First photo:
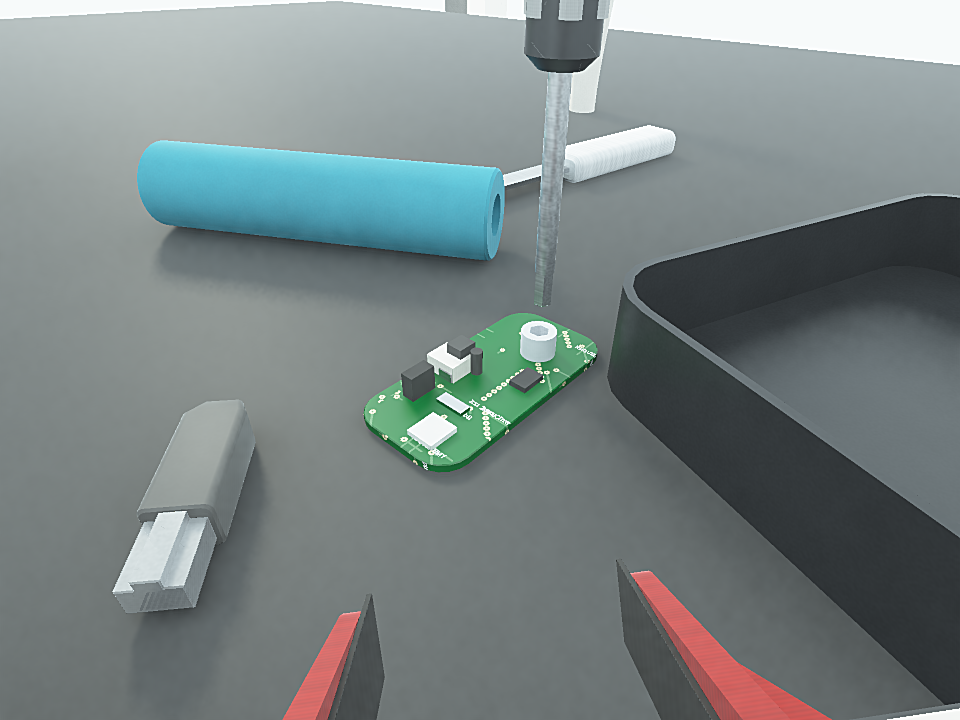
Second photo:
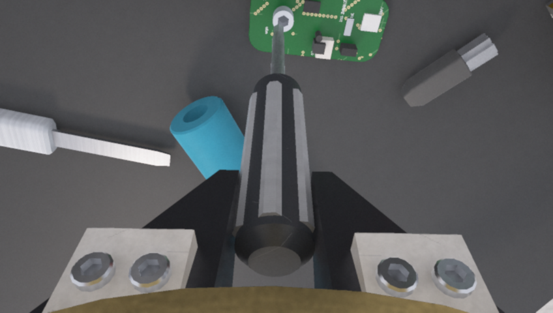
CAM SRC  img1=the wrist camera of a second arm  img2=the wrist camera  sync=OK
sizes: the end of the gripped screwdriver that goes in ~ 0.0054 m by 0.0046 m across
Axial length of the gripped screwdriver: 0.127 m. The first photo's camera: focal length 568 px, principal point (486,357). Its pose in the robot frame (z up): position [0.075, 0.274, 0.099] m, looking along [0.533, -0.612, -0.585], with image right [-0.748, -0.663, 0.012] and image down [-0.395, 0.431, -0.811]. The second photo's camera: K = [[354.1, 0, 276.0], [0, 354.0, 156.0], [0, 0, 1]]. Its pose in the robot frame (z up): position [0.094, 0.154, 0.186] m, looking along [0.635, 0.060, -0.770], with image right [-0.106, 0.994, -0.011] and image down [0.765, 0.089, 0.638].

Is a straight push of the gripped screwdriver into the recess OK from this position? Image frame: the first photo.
No. Turn the gripped screwdriver 5.2° clockwise, as seen from its back end. Shift the gripped screwdriver 0.0024 m to the near side. Then slide it straight in.
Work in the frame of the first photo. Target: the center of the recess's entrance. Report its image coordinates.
(539,330)
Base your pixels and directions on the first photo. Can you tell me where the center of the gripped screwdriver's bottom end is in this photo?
(542,302)
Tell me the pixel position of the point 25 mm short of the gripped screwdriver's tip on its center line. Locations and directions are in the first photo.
(548,217)
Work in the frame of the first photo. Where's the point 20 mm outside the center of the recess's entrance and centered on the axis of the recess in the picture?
(544,267)
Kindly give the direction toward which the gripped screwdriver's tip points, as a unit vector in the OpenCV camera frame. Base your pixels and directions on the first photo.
[-0.01, 0.81, 0.58]
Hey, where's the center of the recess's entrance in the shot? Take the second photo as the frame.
(283,21)
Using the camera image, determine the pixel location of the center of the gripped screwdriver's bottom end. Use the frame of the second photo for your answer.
(278,29)
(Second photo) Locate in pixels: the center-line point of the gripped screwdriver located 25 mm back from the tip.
(278,50)
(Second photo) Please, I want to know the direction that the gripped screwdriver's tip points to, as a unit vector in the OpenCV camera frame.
[0.01, -0.64, 0.77]
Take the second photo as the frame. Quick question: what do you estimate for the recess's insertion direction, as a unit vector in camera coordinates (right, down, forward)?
[0.01, -0.64, 0.77]
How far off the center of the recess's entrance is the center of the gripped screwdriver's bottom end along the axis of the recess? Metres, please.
0.0078 m
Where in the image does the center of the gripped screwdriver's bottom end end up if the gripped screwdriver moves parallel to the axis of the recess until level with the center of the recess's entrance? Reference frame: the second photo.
(278,23)
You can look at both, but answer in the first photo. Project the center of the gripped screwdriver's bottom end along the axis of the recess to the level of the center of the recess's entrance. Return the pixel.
(540,326)
